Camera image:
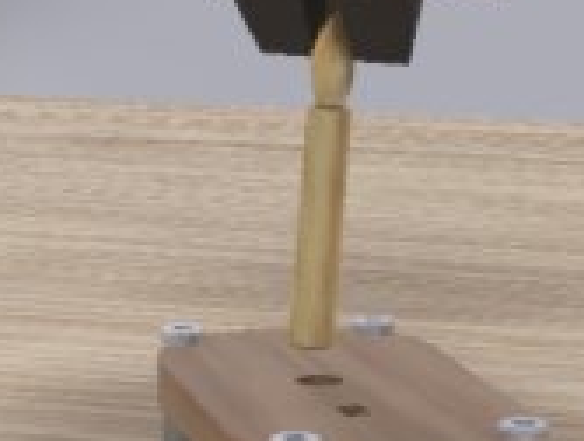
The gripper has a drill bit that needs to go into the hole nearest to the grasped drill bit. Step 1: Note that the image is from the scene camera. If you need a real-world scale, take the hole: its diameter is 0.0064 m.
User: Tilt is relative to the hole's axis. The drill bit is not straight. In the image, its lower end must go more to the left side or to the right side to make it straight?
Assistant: right
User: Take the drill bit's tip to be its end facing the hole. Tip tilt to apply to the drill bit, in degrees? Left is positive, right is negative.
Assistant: -4°
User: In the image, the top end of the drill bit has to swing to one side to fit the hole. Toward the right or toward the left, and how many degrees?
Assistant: Toward the left, 4°
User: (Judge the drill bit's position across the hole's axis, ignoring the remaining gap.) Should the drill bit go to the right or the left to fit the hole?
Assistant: It should go to the right.
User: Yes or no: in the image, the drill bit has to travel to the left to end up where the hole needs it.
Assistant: No
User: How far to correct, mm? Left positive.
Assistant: -1 mm
